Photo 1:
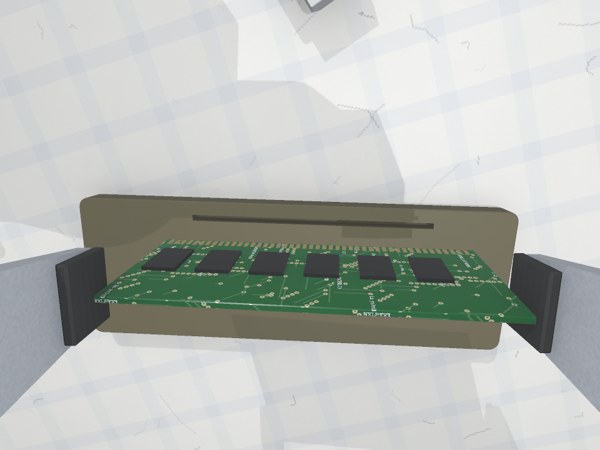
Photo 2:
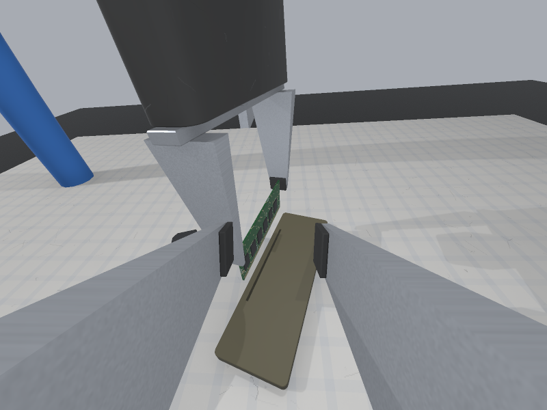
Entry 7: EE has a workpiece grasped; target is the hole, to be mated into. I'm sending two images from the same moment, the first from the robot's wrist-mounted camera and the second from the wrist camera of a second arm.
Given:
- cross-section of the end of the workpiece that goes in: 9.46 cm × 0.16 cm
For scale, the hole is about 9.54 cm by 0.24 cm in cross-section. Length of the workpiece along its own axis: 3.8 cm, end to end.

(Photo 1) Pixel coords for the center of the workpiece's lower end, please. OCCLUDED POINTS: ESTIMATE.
(315, 246)
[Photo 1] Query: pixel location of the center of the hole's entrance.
(311, 222)
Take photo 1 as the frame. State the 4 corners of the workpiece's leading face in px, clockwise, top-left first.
(175, 239), (464, 249), (464, 254), (175, 244)
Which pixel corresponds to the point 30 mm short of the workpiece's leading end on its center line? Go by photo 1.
(308, 292)
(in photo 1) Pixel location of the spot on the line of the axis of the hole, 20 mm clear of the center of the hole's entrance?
(310, 235)
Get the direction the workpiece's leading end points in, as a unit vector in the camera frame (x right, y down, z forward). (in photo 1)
[0.08, -0.28, 0.96]
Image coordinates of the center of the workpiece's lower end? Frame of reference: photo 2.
(264, 237)
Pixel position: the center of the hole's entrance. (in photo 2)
(266, 259)
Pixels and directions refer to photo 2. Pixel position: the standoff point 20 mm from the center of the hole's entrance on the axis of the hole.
(264, 247)
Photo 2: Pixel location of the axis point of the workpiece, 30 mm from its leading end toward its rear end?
(262, 216)
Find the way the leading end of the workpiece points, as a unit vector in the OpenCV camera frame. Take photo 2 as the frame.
[0.03, 0.74, 0.67]
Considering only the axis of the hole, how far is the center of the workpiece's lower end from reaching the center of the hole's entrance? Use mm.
32.4 mm
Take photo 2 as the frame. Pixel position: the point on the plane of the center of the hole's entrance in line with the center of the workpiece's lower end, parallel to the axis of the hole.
(266, 258)
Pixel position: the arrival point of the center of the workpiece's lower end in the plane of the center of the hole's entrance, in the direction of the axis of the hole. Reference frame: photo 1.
(317, 222)
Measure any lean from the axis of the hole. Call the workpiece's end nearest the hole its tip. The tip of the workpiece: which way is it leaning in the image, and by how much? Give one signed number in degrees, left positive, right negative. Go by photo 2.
2°
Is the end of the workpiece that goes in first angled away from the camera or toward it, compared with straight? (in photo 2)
away
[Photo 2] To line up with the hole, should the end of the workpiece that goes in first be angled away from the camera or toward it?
toward
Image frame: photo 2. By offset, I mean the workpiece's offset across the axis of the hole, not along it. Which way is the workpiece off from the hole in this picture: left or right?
right
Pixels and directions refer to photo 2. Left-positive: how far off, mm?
-1.0 mm
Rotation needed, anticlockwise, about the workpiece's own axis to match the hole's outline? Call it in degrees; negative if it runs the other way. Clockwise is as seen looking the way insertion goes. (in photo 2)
-1
